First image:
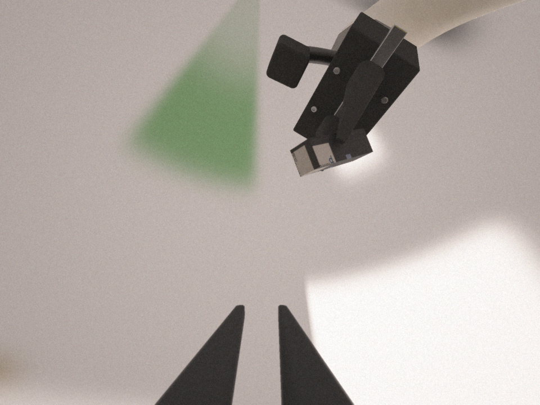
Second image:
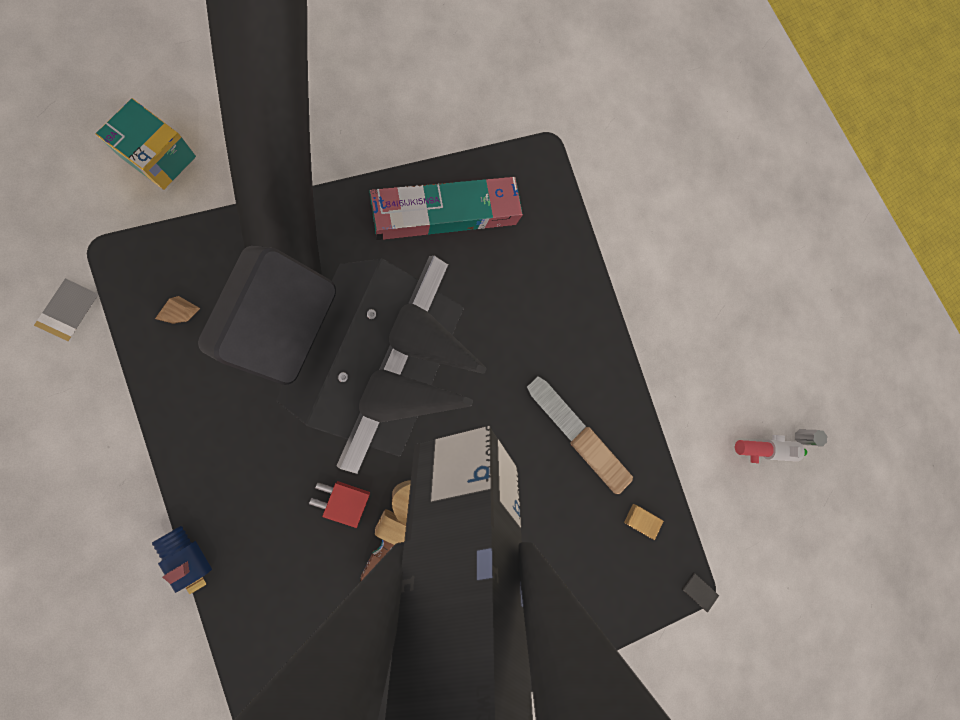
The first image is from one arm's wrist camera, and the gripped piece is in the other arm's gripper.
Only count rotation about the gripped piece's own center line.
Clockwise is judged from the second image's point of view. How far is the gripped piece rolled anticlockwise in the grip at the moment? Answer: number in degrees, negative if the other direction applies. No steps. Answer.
22.2
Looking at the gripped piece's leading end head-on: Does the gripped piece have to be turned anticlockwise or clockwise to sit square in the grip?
Anticlockwise
